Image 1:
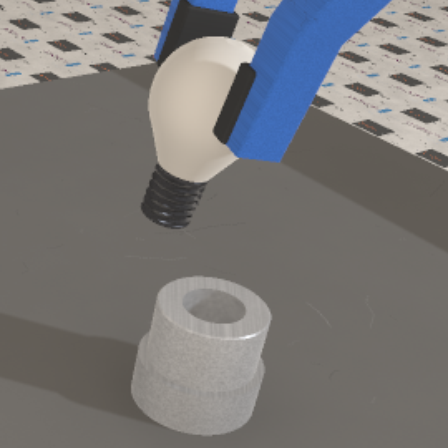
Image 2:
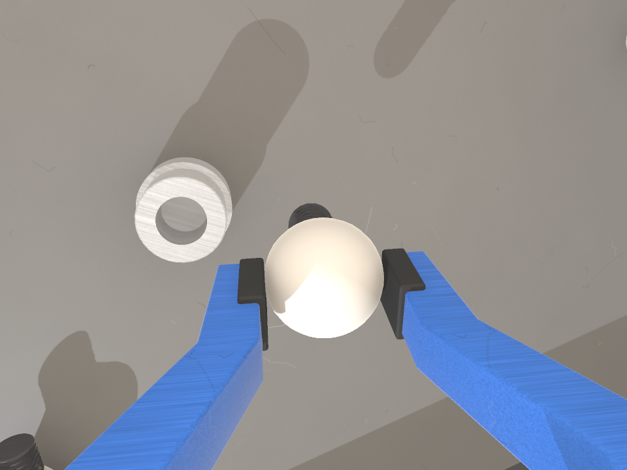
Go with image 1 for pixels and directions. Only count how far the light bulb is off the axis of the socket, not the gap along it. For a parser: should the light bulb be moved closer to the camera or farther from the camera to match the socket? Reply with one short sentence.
It should be moved closer to the camera.

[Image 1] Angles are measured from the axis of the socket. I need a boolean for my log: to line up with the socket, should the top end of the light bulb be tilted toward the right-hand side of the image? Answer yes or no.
no

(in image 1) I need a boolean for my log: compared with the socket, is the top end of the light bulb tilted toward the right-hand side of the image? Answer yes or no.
yes

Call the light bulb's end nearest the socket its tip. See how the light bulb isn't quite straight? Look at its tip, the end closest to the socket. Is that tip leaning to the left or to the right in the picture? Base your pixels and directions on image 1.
Left

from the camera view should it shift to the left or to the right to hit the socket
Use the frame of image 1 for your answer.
to the right

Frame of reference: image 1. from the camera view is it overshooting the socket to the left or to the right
to the left

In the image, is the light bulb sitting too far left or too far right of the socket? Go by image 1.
Left
